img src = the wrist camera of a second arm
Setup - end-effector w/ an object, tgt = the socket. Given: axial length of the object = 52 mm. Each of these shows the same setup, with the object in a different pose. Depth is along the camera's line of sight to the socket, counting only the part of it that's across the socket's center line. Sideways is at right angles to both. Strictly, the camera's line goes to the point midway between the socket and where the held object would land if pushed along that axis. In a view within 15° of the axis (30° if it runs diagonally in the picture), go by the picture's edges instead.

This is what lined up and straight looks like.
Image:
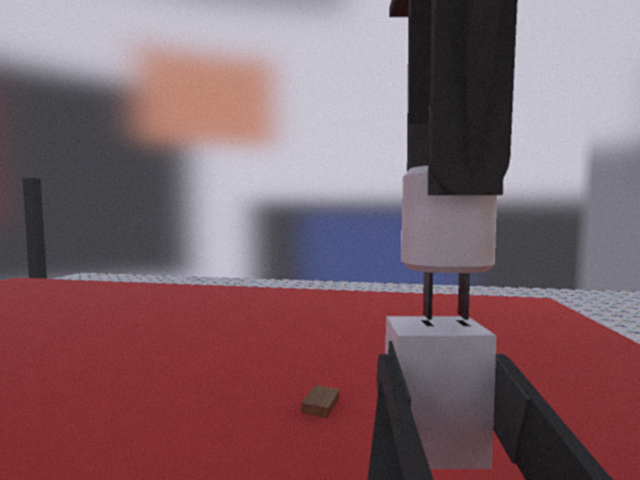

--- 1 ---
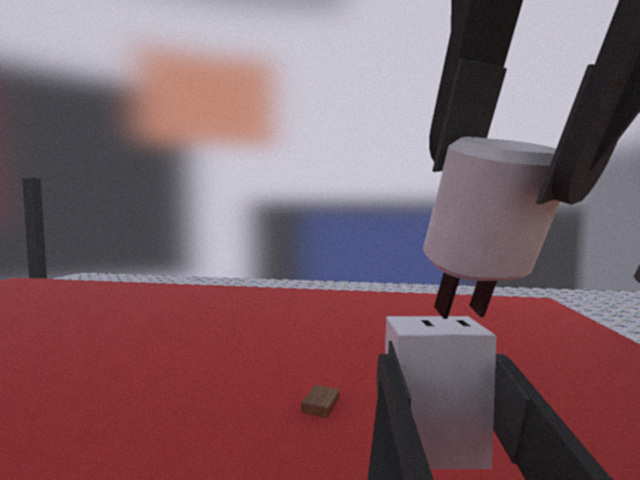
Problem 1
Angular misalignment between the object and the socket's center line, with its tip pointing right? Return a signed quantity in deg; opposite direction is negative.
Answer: -12.7

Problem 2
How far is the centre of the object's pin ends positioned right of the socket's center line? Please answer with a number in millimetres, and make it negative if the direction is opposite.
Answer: +4.1

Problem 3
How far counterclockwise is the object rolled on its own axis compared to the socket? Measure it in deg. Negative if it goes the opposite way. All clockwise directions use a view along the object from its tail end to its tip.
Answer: +12.0

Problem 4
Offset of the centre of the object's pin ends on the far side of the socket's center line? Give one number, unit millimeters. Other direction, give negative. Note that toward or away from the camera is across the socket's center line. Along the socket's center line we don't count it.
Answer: -12.8

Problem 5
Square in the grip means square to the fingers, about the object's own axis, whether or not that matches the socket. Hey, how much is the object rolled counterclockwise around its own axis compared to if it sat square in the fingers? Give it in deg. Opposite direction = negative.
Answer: -27.3

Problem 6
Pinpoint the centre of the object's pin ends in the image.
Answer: [458, 312]

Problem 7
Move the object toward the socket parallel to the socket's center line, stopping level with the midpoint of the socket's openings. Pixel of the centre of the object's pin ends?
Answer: [457, 335]

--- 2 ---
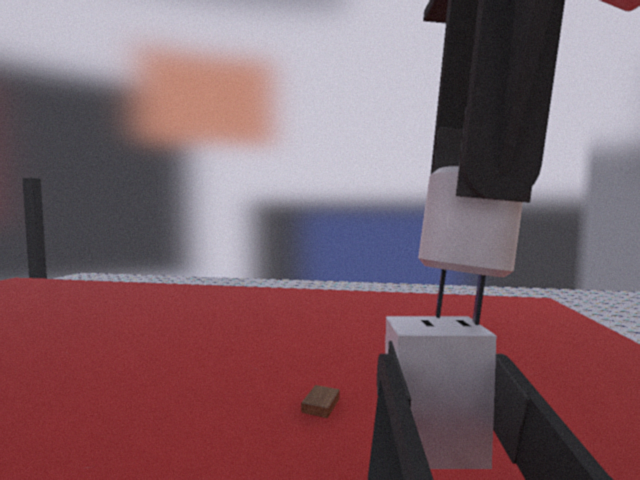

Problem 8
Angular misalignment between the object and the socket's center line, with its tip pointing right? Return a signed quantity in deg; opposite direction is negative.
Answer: -5.7

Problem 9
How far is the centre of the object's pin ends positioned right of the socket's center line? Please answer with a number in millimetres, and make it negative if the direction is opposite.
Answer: +3.7

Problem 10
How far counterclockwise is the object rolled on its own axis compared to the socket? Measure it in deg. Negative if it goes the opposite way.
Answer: -16.5

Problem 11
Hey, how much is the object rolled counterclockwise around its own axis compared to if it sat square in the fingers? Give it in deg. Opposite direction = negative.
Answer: -16.7

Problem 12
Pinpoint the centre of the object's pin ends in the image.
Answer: [456, 320]

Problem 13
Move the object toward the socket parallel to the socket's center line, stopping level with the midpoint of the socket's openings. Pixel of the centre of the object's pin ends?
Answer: [456, 323]

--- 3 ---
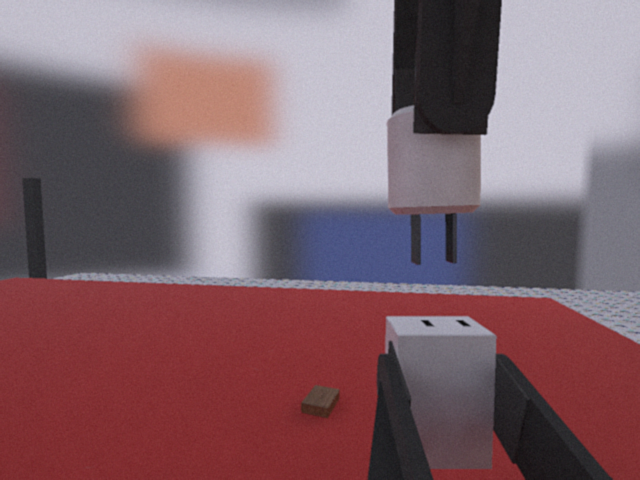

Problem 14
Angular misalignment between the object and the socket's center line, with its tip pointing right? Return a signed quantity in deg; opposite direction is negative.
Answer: +1.6

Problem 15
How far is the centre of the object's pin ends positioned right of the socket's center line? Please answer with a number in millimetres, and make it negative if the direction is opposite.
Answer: -4.3

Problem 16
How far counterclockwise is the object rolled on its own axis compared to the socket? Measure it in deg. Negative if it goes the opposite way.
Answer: +3.4

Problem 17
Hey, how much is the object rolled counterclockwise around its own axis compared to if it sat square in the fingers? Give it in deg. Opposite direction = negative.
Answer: +0.1

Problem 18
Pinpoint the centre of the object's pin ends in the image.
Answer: [433, 263]

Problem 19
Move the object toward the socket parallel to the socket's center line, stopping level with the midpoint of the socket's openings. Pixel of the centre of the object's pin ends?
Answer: [432, 322]

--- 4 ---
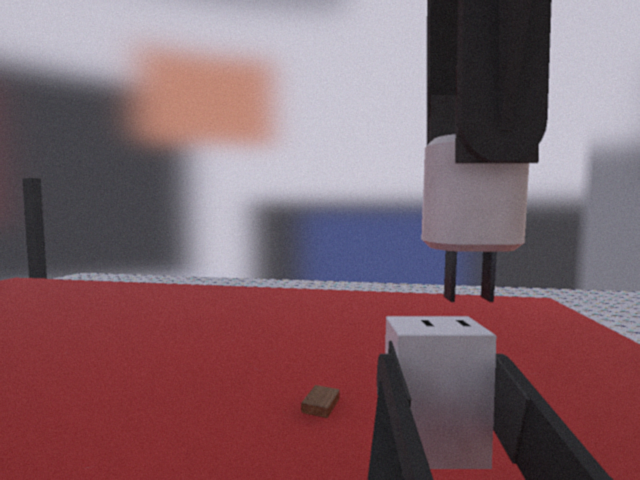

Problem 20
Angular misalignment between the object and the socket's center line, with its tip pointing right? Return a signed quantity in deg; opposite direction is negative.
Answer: -1.0

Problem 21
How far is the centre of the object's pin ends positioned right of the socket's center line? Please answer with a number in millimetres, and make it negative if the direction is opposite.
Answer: +7.2

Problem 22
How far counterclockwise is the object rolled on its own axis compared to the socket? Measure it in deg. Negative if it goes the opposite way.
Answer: +0.7

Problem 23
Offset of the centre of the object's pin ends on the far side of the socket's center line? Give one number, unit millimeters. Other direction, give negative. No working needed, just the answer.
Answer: -5.3

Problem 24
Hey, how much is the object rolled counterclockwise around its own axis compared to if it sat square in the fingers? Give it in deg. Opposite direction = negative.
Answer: +0.7

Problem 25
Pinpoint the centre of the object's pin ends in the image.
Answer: [468, 300]

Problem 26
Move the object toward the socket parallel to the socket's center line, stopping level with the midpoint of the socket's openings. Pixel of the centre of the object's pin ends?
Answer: [467, 329]

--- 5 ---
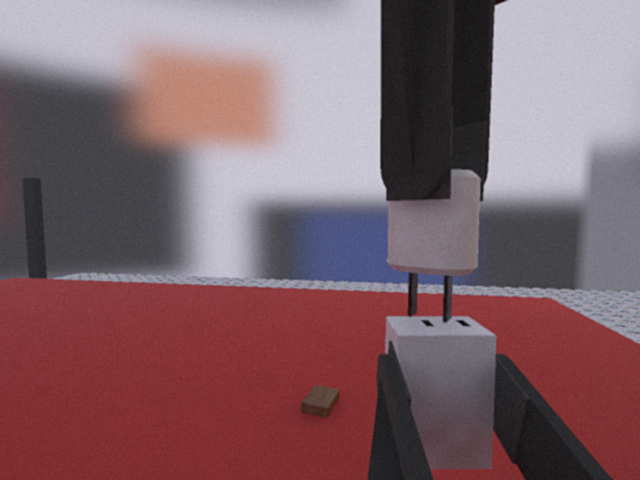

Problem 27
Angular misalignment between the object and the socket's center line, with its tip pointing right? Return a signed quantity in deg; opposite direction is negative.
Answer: -0.2

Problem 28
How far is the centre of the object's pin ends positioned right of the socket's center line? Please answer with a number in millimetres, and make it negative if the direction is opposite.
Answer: -5.5

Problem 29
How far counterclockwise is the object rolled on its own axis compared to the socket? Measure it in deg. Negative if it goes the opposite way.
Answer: -33.9

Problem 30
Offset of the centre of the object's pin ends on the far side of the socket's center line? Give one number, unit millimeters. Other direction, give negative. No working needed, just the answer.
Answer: +2.5

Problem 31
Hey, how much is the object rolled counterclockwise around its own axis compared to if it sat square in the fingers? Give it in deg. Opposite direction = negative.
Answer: +12.1

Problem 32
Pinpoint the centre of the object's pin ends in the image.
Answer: [429, 317]

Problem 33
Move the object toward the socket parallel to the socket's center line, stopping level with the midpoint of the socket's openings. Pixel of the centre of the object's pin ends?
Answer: [429, 319]

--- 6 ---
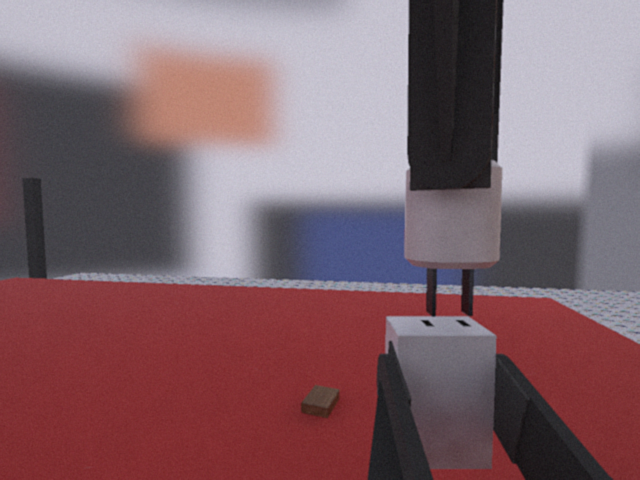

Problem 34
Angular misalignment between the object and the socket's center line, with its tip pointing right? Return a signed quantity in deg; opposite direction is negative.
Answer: -0.1

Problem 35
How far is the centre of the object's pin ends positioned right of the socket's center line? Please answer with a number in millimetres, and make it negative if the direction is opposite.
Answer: +1.1

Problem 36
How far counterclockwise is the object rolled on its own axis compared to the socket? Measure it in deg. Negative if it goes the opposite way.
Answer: +1.4

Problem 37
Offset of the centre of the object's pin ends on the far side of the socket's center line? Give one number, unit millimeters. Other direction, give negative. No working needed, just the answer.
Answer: -1.1

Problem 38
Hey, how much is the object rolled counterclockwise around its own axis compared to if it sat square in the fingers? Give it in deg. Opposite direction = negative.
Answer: +30.6

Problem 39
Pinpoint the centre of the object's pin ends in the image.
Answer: [448, 314]

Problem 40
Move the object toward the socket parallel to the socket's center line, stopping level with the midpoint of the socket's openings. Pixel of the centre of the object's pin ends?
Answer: [448, 324]

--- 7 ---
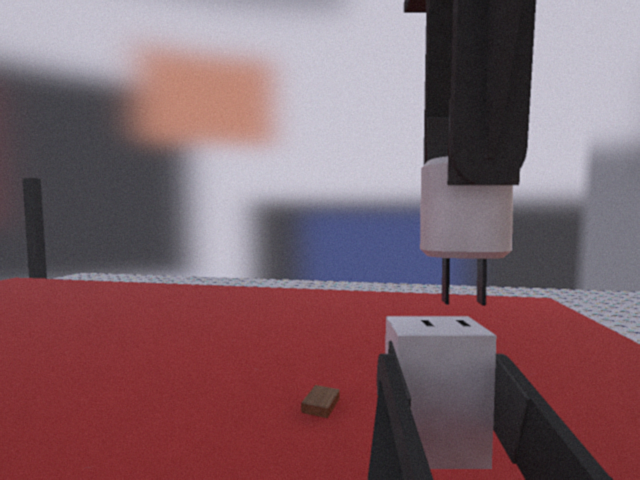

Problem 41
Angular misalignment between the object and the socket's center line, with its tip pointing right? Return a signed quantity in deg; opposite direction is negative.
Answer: +0.6

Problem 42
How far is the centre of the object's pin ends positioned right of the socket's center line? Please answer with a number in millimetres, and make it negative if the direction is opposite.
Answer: +5.9

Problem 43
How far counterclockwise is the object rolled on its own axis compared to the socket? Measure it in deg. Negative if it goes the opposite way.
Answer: -7.0

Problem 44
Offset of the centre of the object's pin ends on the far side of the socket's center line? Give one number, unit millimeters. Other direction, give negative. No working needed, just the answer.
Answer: +7.7

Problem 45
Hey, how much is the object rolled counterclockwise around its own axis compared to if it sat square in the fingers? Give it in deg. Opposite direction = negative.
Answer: -7.0

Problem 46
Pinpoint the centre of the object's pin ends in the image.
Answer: [463, 303]

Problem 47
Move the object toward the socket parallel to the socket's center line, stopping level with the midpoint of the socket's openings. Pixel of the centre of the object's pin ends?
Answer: [462, 318]
